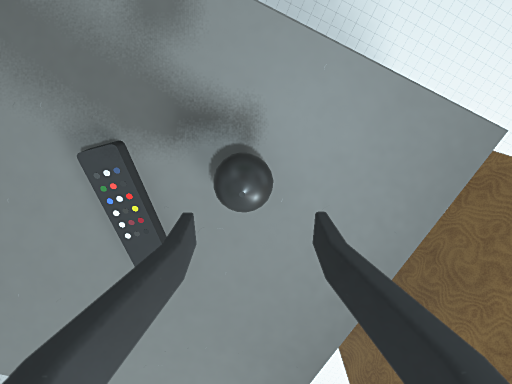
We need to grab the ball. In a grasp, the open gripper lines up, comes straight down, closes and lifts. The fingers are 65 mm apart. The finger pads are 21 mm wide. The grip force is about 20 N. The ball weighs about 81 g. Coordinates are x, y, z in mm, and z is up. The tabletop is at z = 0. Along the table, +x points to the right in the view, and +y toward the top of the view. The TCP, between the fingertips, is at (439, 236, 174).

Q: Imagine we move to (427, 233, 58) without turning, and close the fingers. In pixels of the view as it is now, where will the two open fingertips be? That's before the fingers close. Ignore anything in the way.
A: (206, 169) and (275, 169)

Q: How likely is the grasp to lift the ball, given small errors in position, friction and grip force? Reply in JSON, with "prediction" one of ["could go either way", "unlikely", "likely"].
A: {"prediction": "unlikely"}
